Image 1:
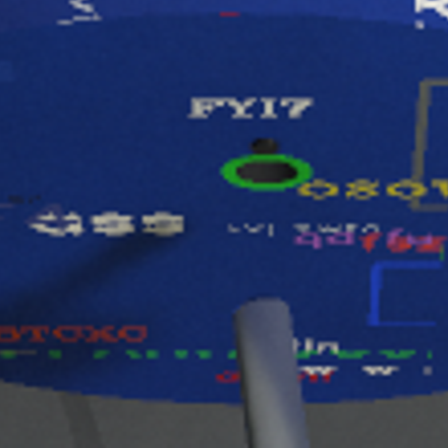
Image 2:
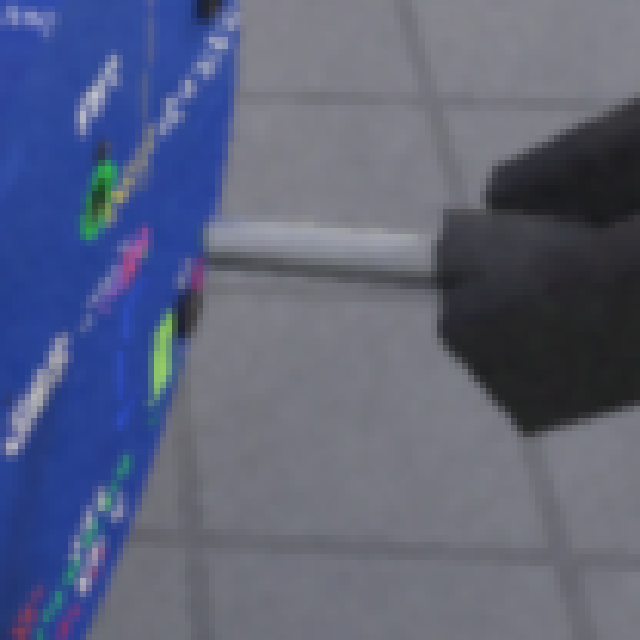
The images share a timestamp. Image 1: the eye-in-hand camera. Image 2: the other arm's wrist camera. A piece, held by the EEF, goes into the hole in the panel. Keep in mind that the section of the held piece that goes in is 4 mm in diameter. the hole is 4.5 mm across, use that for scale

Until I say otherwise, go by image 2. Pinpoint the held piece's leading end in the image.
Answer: (202, 242)
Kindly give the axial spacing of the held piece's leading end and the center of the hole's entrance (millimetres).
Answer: 9 mm
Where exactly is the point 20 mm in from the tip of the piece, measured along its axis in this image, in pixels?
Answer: (472, 267)
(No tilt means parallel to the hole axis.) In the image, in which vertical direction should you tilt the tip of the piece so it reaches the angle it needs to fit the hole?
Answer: Up
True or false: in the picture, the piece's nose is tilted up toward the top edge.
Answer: False
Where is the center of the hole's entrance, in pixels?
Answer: (97, 201)
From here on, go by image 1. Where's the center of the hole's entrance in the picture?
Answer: (266, 171)
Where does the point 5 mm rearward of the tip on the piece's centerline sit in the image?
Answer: (269, 379)
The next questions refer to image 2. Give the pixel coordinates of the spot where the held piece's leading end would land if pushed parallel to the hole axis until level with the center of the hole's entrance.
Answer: (96, 208)
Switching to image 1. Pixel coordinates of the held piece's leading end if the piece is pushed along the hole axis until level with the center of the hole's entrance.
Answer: (261, 174)
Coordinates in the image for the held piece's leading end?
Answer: (259, 305)
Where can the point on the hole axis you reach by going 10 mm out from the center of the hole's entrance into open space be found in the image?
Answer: (264, 320)
